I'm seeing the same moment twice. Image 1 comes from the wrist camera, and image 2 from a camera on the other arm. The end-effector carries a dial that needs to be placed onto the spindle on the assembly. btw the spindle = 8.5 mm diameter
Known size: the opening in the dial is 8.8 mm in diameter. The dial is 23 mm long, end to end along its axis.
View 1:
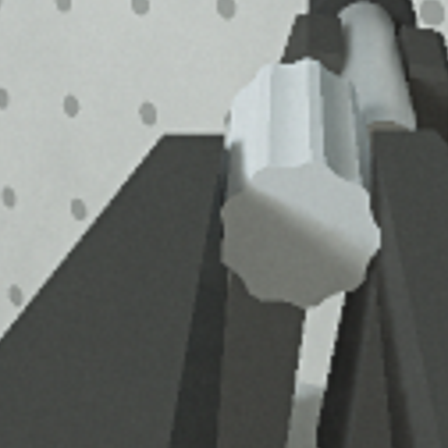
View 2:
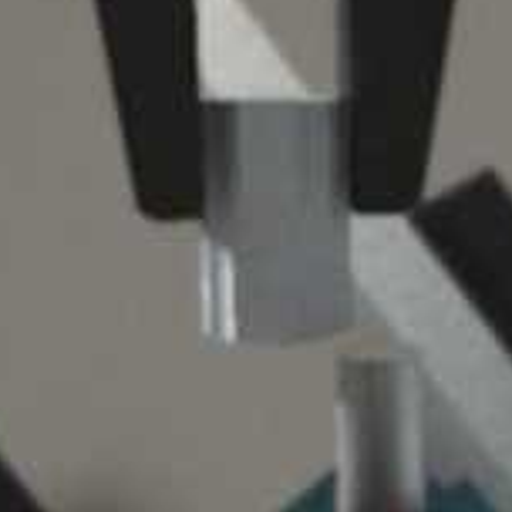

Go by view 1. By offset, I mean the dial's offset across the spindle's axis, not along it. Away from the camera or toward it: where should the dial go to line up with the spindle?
Away from it
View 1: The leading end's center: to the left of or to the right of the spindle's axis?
Left
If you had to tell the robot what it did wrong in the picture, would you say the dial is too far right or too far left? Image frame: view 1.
I'd say it's too far left.
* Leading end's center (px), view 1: (297, 120)
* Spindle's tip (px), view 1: (384, 155)
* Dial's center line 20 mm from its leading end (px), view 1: (299, 217)
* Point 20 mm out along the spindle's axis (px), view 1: (400, 256)
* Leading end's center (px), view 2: (278, 329)
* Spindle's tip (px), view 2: (379, 350)
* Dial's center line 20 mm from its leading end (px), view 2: (273, 131)
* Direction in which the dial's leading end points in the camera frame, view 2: [0.01, 0.99, 0.14]
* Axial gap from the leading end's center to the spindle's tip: 1 mm
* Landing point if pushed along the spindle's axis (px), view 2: (279, 344)
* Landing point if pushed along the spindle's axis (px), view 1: (297, 114)
